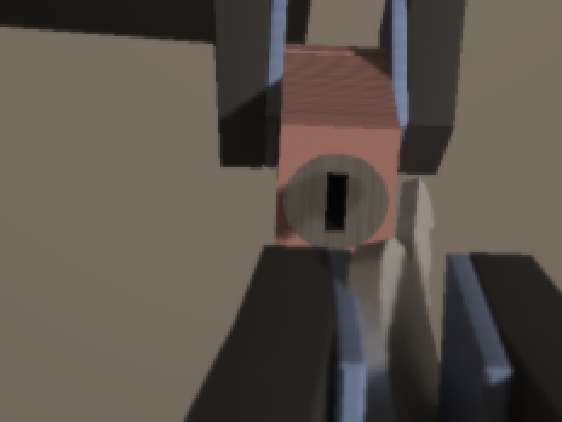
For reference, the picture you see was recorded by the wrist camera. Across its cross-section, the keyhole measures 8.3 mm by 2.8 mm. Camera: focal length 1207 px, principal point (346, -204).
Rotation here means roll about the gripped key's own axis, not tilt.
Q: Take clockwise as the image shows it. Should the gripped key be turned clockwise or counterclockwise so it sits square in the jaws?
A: Clockwise
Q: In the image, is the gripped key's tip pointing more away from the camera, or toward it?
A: Away
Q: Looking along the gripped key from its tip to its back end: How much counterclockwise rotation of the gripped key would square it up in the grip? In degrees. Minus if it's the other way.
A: 19
